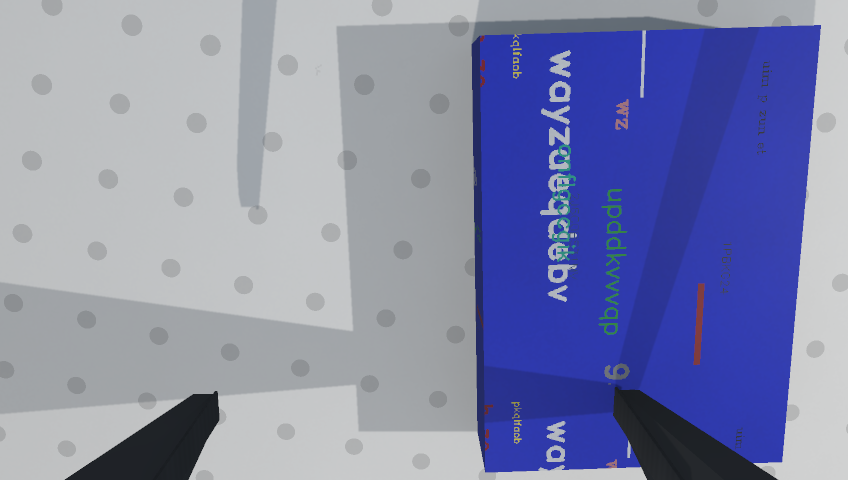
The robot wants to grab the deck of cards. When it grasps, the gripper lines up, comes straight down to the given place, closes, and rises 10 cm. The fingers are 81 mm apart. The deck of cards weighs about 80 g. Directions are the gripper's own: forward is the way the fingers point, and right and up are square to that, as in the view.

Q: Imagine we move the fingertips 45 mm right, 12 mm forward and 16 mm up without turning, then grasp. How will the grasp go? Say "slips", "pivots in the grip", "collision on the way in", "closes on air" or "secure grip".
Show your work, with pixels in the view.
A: Open fingertips: (436, 308) and (804, 305)
Their height above the table: 7 mm
Way in: clear.
The fingers overlap it by 11 mm from their tips.
Width at the pads: 63 mm
Once gripped, the pads press on it head-on.
Weight: about 80 g
Center of mass: (627, 254), 12 mm horizontally from the middle of where it's gripped
The pads can hold that.
Answer: secure grip
